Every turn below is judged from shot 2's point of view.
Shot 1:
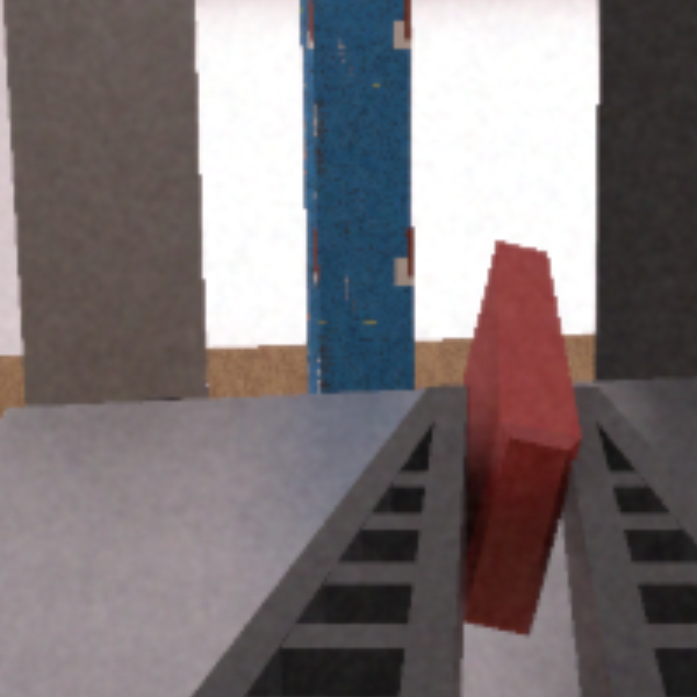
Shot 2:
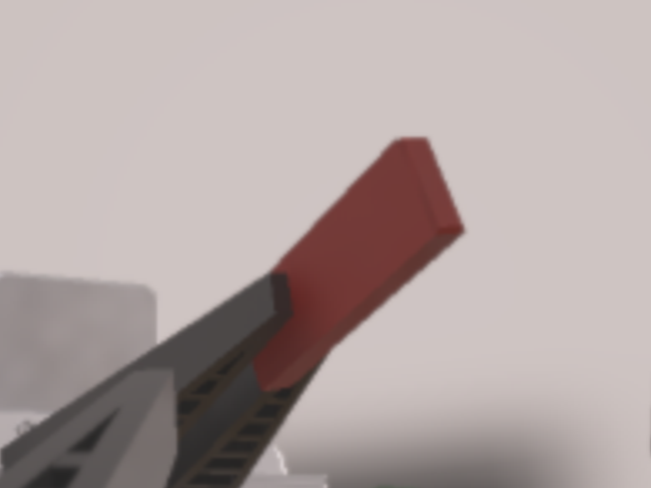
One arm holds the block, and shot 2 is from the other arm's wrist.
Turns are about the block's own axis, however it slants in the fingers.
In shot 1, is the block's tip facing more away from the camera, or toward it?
away

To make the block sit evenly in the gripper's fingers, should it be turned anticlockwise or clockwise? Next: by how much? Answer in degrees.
13 degrees clockwise

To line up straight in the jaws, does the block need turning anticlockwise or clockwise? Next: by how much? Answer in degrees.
13 degrees clockwise
